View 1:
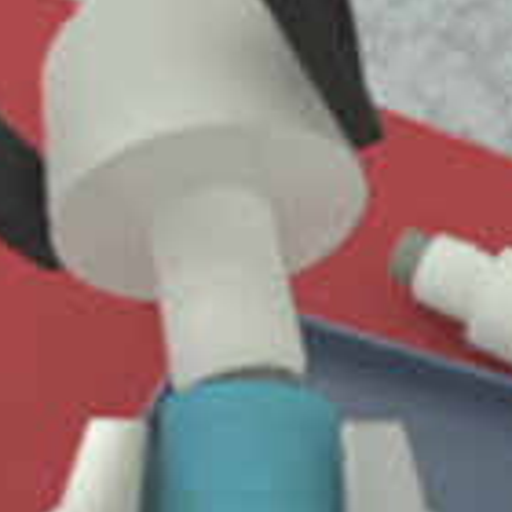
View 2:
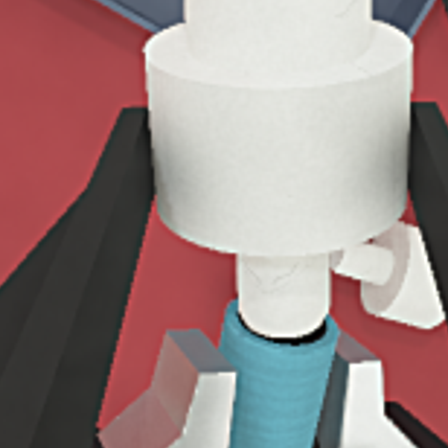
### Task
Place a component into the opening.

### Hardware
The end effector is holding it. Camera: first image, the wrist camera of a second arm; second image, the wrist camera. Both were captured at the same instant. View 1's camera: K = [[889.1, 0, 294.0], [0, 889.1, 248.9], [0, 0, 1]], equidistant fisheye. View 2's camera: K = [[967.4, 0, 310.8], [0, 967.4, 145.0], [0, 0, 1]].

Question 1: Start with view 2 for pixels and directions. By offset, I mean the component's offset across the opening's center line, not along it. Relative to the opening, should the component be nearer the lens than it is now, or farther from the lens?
Farther
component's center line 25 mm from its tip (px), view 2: [281, 182]
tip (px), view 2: [284, 315]
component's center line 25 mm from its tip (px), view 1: [208, 208]

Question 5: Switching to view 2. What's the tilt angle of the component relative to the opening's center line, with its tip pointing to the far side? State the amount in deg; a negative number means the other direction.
4
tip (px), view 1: [242, 389]

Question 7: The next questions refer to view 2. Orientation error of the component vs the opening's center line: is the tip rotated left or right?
right

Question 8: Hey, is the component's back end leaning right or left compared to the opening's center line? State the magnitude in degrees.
11° left
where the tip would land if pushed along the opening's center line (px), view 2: [282, 324]
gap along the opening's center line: 1.9 mm
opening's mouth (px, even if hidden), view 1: [248, 409]
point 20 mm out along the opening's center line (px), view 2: [304, 215]
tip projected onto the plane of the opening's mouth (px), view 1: [242, 404]
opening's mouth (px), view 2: [282, 319]

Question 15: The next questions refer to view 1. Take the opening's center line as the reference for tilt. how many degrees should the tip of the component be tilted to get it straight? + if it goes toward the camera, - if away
-2°

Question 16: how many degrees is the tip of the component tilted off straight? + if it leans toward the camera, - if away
+2°
